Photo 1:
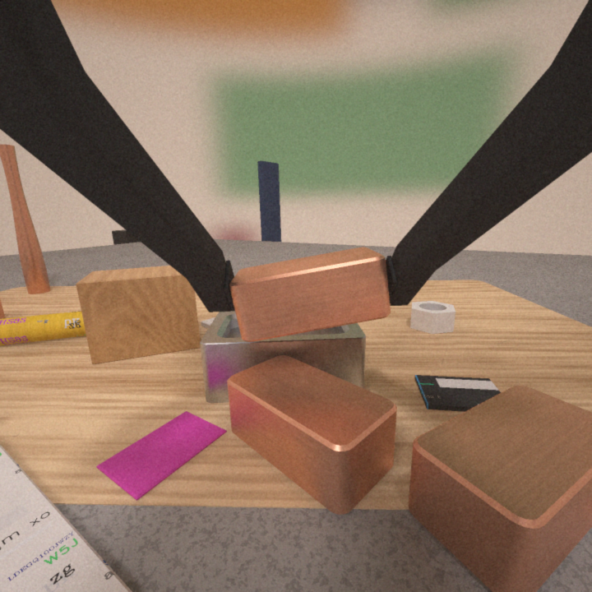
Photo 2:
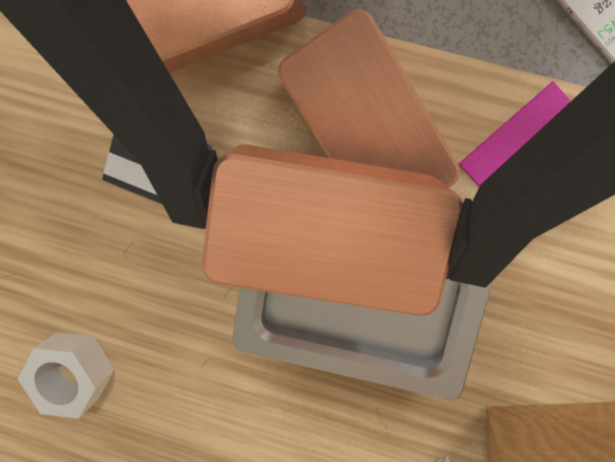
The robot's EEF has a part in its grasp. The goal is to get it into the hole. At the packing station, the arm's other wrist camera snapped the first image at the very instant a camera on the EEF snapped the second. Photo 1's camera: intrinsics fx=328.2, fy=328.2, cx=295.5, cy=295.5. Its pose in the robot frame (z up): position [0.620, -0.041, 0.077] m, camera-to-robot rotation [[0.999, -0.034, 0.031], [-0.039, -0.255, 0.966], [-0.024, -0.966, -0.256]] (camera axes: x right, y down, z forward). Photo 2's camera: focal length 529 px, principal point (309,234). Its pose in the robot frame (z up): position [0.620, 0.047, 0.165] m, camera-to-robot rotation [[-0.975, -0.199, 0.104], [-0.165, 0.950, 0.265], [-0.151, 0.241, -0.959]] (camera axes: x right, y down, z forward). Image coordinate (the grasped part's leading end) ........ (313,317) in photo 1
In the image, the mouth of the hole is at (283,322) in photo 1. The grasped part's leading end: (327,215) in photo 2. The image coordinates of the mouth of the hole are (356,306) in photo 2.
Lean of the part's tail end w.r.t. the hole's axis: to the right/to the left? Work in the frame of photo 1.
Left
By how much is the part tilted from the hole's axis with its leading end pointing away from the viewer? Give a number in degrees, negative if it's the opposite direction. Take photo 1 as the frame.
0
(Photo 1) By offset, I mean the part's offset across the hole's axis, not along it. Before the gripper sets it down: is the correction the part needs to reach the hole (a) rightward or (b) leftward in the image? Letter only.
b
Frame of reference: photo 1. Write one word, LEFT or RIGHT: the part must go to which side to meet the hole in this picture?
LEFT
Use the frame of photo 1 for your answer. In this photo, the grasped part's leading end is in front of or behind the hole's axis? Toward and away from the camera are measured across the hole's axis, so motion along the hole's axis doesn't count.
In front
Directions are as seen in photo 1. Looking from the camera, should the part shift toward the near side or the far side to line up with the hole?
Far side
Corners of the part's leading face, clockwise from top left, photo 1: (251,318), (370,296), (390,317), (243,343)
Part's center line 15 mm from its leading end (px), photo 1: (307,279)
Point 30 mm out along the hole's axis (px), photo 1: (281,258)
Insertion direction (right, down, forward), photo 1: [0.02, 0.97, 0.26]
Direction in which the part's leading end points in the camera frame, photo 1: [0.17, 0.95, 0.26]
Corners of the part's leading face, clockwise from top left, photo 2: (233,145), (439,180), (415,281), (220,250)
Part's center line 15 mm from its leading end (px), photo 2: (329,231)
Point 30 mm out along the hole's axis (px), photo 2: (348,356)
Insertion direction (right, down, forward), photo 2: [0.15, -0.24, 0.96]
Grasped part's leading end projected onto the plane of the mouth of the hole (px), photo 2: (332,207)
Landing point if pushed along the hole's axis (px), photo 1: (313,344)
